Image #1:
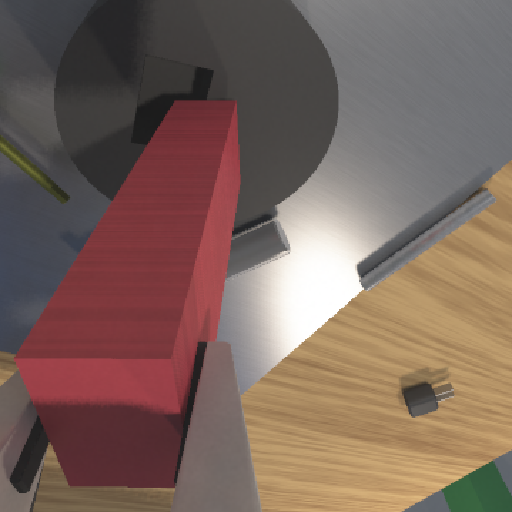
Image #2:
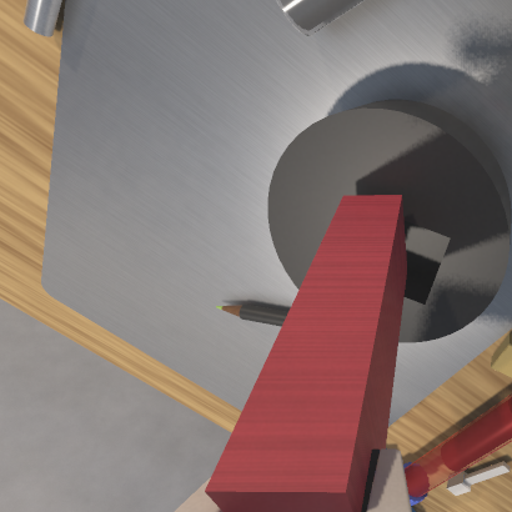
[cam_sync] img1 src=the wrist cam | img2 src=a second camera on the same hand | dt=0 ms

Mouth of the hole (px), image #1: (170, 107)
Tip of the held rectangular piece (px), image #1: (209, 143)
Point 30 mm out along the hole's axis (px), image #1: (168, 151)
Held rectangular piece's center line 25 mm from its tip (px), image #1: (198, 175)
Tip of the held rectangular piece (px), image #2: (377, 234)
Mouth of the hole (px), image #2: (411, 263)
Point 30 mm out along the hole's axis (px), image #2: (391, 301)
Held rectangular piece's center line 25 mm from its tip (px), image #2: (368, 270)
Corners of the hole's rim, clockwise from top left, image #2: (396, 217), (450, 238), (425, 304), (376, 286)
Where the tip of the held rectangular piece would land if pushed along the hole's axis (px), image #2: (380, 231)
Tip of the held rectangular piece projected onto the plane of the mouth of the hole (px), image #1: (208, 137)
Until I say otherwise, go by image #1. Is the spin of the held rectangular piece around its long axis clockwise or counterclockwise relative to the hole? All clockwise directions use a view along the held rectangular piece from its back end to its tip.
Counterclockwise
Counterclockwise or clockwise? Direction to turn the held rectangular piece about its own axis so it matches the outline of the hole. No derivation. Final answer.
Clockwise
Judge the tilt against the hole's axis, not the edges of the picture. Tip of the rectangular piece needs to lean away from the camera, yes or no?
No
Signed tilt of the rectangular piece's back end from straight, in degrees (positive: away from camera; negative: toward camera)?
-6°
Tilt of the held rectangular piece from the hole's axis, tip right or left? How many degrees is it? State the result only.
11° right
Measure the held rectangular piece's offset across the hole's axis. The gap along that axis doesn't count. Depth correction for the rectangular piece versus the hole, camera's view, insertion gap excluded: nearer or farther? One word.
nearer
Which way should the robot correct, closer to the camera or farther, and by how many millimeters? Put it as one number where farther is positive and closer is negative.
-12.9 mm
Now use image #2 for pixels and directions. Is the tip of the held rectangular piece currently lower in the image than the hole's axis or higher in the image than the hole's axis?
Higher
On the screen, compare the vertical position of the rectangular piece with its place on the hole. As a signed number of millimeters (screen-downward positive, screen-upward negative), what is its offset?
-14.1 mm
